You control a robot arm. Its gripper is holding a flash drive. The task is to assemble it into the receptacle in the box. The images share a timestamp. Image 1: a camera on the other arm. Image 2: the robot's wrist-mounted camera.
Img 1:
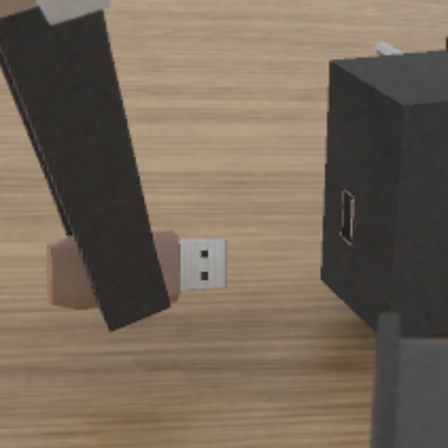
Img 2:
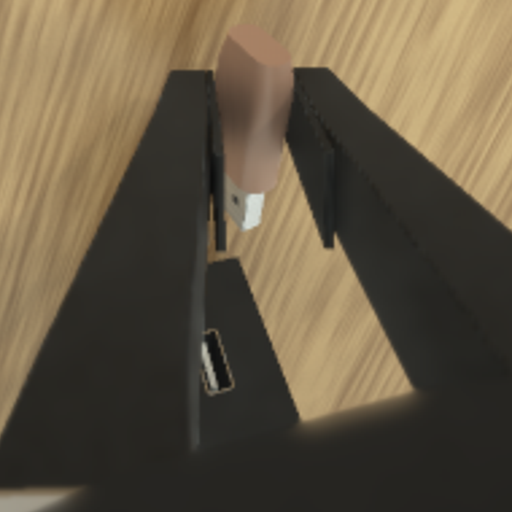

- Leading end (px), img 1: (224, 262)
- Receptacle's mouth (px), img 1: (347, 217)
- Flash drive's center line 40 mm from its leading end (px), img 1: (54, 273)
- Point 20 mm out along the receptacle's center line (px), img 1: (272, 229)
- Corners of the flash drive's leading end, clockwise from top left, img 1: (221, 236), (227, 238), (227, 288), (222, 285)
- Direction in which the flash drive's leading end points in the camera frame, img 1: [0.89, -0.03, 0.46]
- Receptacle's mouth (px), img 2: (212, 360)
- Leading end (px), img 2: (234, 207)
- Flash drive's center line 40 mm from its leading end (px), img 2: (258, 48)
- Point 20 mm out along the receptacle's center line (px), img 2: (211, 290)
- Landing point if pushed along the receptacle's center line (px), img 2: (233, 307)
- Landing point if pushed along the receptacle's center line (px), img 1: (331, 243)

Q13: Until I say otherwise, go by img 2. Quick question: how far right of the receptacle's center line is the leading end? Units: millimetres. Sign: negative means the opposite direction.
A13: 4.7

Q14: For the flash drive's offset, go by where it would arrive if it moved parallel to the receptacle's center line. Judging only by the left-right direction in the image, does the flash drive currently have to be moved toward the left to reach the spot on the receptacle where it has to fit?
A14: Yes

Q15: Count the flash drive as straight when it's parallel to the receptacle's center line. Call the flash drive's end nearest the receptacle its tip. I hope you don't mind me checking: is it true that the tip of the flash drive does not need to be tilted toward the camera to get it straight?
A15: No

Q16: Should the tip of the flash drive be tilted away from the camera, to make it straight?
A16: No

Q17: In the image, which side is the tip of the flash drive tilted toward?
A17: Left

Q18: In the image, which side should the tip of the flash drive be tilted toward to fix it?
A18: Right

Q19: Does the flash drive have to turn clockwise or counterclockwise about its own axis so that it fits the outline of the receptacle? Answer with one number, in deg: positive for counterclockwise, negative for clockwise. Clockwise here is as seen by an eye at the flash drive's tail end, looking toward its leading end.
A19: -17

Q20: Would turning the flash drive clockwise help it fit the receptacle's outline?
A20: Yes.

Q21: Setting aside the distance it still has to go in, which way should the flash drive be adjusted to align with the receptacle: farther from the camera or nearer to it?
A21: Nearer

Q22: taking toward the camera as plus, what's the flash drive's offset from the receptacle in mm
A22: -12.5 mm

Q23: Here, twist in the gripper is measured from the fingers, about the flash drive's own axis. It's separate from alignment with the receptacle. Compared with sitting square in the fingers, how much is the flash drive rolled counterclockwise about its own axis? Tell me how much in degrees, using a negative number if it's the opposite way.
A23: 31

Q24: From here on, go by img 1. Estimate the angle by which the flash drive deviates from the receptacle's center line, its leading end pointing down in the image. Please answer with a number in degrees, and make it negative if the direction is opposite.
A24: 6

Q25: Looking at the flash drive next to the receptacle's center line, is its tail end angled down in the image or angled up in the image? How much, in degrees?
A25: Up, 6°
